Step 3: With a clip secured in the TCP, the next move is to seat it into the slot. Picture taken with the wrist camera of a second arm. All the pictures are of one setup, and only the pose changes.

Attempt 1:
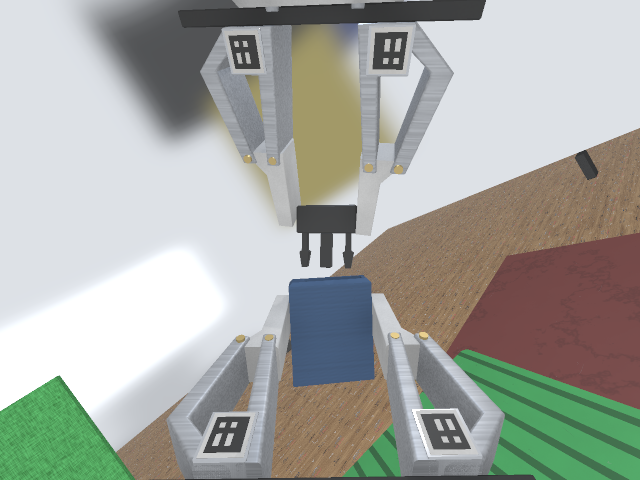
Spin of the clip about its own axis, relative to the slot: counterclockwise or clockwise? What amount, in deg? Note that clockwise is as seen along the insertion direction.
16 degrees clockwise
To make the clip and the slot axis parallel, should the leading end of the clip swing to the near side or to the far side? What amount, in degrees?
2 degrees to the far side
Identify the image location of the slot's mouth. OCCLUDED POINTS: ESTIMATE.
(333, 278)

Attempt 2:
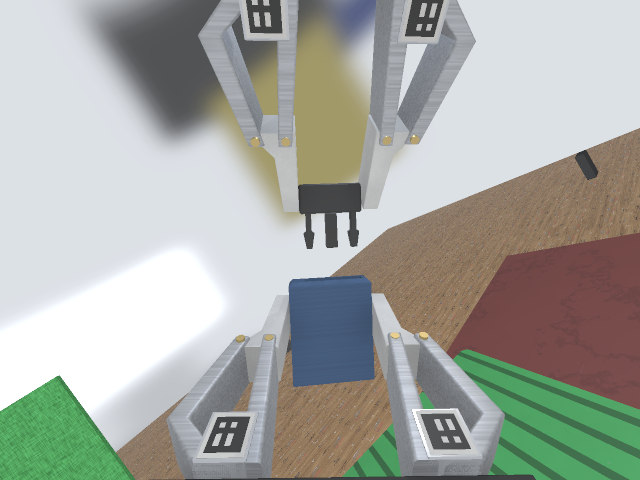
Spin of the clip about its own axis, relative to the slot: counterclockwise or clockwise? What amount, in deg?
0 degrees
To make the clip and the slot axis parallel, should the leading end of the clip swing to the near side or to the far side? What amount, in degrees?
0 degrees
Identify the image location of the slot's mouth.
(333, 278)

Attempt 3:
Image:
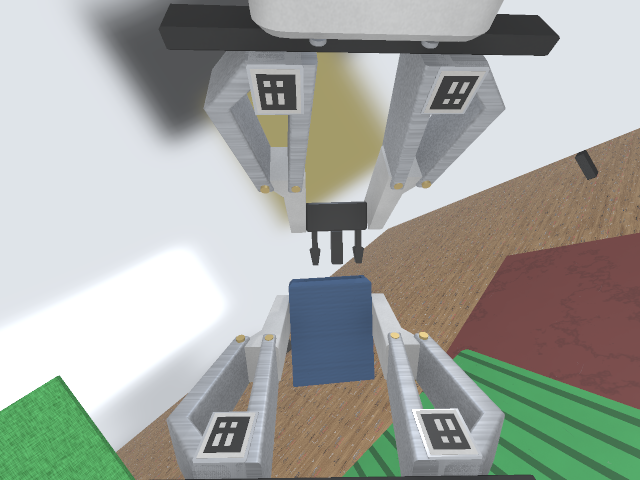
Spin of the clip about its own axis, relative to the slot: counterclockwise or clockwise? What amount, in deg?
0 degrees
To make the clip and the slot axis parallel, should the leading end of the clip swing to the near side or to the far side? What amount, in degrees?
5 degrees to the near side
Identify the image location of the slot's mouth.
(333, 278)

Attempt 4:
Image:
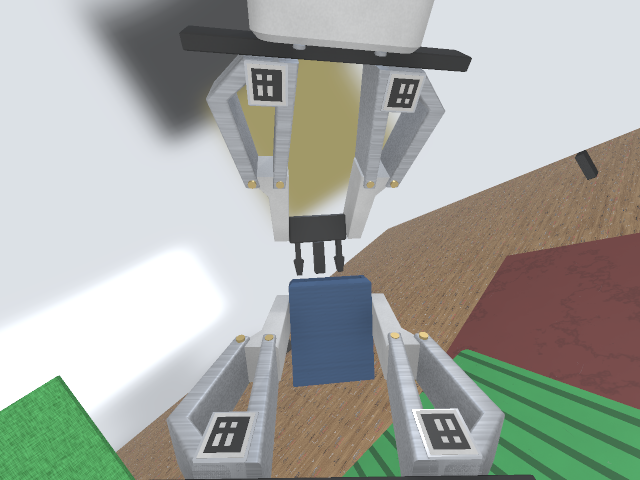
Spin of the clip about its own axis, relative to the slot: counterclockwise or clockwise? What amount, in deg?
4 degrees counterclockwise
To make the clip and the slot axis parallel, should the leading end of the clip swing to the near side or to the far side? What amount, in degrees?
1 degree to the near side
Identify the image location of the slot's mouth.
(333, 278)

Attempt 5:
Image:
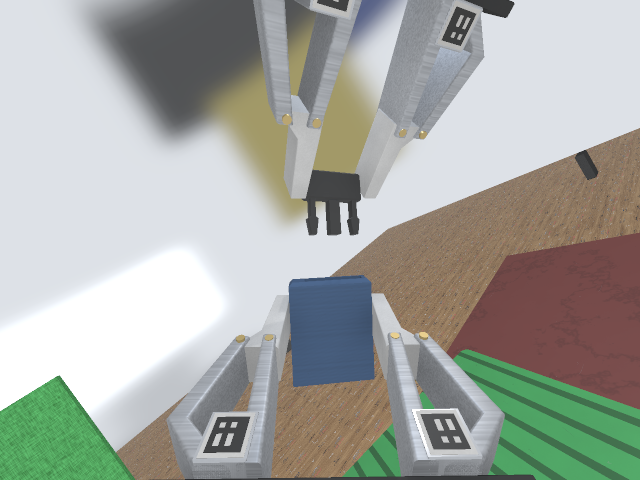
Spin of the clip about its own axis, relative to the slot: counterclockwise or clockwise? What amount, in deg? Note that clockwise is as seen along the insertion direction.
17 degrees counterclockwise
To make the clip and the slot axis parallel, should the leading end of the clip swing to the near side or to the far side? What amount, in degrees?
9 degrees to the far side
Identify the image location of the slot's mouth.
(333, 278)

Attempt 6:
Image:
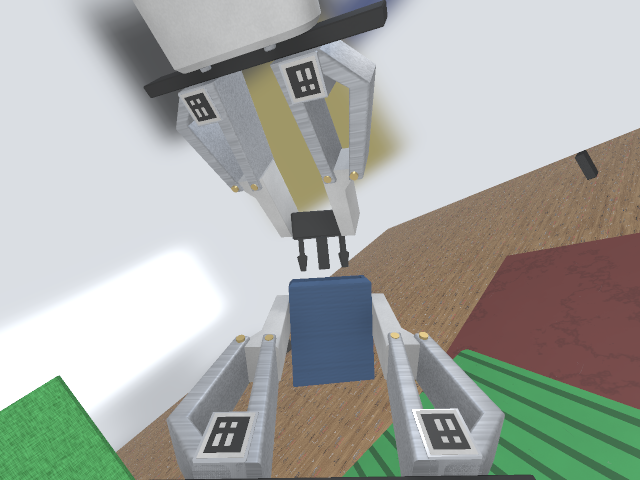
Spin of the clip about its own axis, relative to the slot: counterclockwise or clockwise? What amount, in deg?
2 degrees counterclockwise
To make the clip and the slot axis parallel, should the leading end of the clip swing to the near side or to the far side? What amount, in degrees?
9 degrees to the far side
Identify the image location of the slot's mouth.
(333, 278)

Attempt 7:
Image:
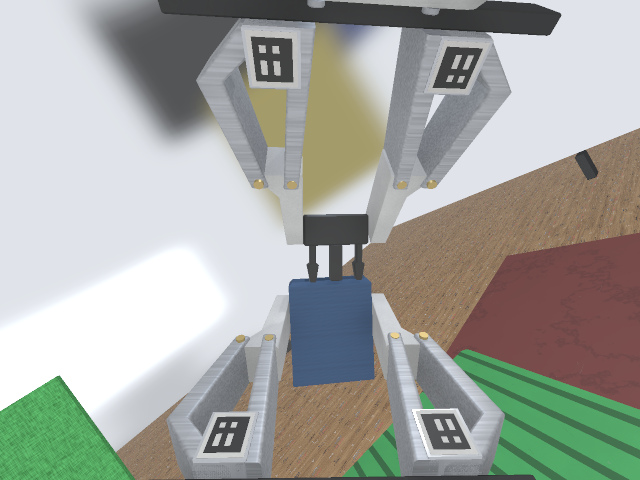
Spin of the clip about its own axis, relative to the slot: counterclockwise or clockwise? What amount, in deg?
4 degrees counterclockwise
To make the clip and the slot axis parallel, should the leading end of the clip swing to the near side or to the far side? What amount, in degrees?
4 degrees to the near side
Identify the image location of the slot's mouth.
(333, 278)

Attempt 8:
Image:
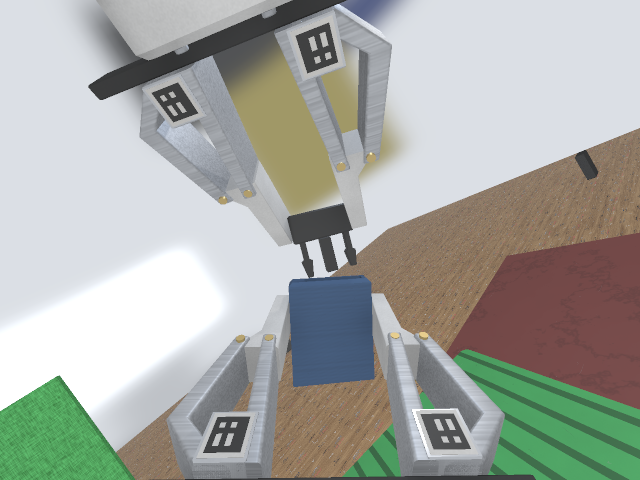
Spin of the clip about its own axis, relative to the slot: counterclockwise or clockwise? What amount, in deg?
4 degrees counterclockwise
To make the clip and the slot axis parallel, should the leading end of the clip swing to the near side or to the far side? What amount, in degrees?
1 degree to the near side
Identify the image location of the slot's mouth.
(333, 278)
